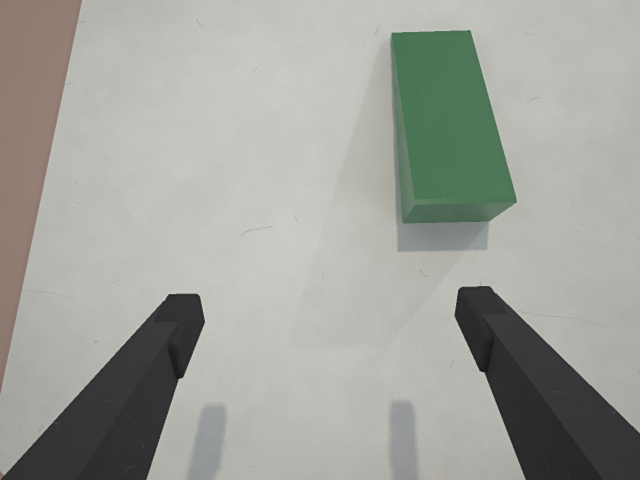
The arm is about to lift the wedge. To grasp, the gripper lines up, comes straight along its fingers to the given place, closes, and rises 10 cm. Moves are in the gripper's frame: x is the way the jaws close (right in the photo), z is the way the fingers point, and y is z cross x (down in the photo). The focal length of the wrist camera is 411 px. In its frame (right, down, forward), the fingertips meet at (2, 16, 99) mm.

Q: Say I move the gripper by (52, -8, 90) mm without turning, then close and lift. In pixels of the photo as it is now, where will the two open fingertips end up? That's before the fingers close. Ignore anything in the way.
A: (375, 161) and (519, 157)

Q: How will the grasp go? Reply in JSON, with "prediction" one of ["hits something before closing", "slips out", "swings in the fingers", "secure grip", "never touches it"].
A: {"prediction": "secure grip"}
